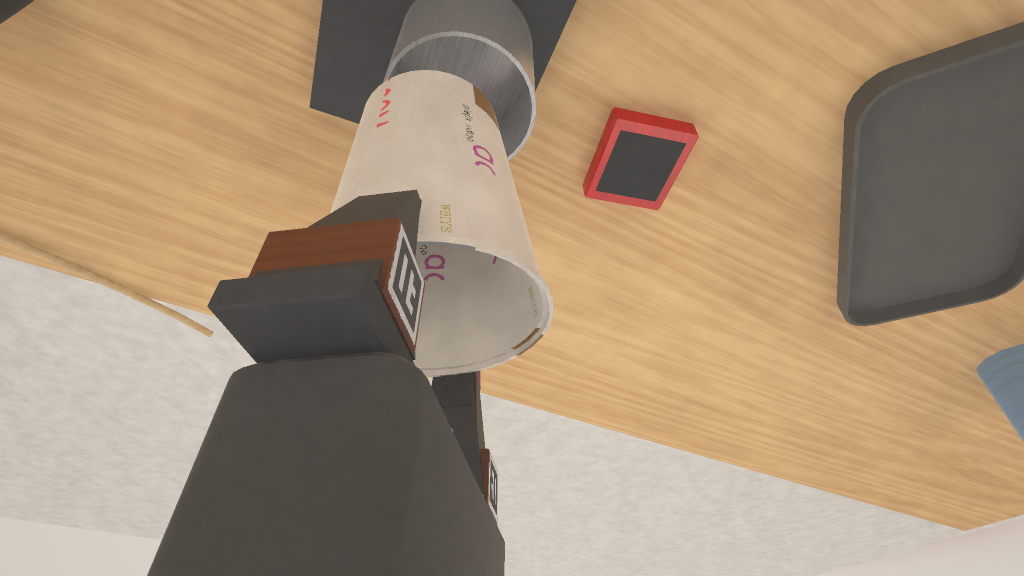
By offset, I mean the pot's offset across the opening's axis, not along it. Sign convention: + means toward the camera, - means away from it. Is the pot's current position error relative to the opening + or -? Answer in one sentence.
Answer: The error is -.

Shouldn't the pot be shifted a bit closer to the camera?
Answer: Yes

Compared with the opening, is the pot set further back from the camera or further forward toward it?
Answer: Further back

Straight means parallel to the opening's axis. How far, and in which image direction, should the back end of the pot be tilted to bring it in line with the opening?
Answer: 6° to the left

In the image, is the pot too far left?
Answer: Yes

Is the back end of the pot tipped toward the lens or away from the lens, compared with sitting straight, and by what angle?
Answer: Away from the lens, 6°

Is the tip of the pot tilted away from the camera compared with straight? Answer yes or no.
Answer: no
